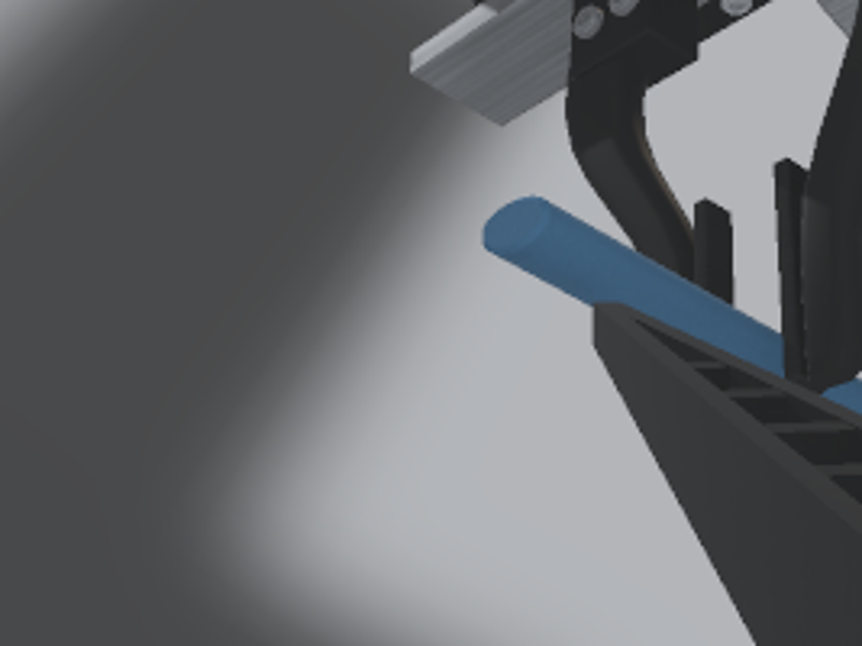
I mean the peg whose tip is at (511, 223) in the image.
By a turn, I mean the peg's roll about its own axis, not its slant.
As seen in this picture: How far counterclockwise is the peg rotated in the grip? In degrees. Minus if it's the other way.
-12.8
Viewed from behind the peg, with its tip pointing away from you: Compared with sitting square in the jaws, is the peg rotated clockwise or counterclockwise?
Counterclockwise
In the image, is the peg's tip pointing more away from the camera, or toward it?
Toward
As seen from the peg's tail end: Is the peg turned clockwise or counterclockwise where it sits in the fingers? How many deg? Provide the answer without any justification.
Counterclockwise, 12.8°
